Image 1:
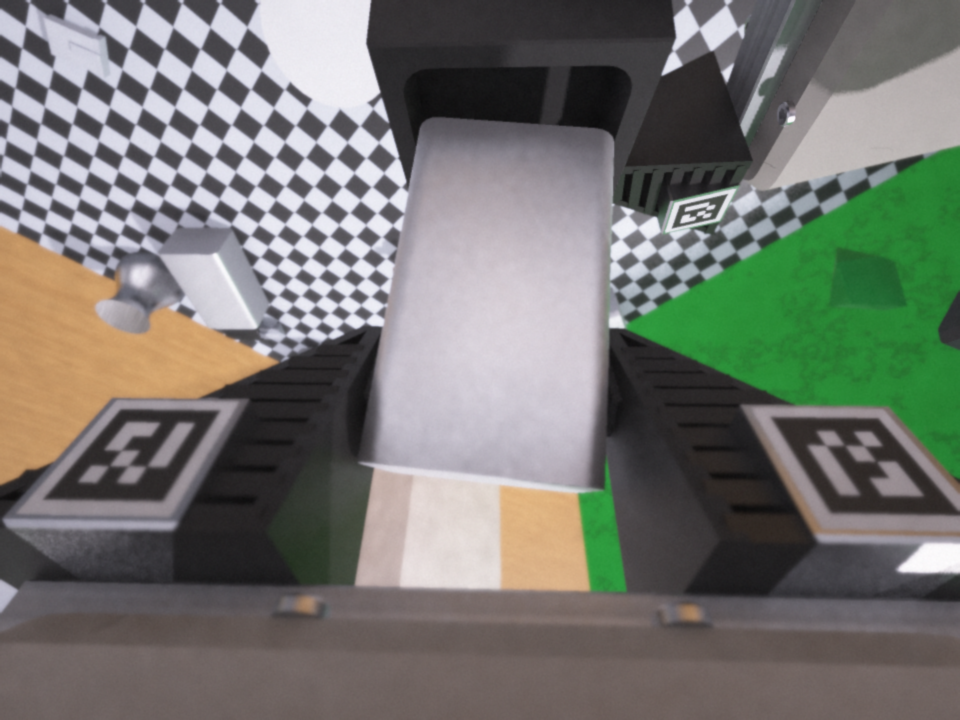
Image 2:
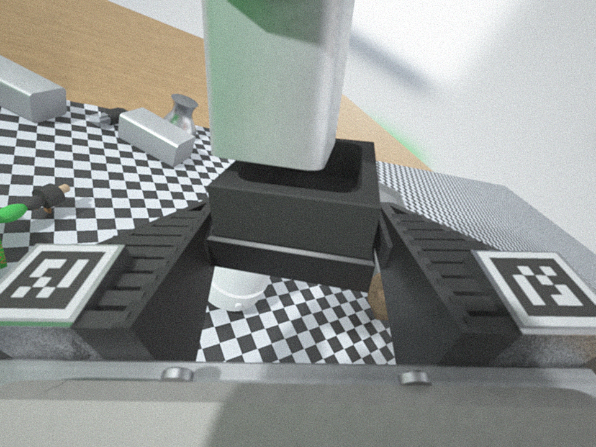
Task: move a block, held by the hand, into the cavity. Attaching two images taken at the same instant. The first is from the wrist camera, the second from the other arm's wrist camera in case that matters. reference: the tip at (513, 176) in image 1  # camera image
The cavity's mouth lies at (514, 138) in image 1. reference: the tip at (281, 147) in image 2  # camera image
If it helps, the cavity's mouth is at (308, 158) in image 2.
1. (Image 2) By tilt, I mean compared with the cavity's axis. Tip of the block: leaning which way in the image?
Left
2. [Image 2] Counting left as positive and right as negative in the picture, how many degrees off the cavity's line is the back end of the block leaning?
-3°
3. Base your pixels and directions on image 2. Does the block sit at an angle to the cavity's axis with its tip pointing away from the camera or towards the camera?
Towards
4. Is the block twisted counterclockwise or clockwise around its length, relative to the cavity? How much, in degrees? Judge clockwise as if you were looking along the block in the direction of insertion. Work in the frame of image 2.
1° clockwise
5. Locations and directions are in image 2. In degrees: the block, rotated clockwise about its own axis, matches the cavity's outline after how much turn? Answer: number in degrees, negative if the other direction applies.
-1
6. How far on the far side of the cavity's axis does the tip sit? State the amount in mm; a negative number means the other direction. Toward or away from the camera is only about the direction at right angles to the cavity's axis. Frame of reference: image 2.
1.5
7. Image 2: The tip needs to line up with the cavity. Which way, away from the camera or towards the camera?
Towards
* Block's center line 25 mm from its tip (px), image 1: (501, 281)
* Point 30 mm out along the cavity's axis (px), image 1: (514, 276)
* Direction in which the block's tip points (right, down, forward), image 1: [0.11, -0.95, 0.29]
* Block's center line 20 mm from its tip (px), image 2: (286, 69)
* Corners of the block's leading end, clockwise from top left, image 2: (204, 155), (256, 131), (335, 141), (321, 172)
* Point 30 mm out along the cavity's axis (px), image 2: (315, 34)
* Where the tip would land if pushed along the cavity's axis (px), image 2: (281, 155)
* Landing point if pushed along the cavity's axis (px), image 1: (513, 166)
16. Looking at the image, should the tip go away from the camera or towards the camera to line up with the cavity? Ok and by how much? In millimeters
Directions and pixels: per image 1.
8.0 mm towards
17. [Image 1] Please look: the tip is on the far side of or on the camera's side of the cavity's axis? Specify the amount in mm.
8.0 mm to the far side
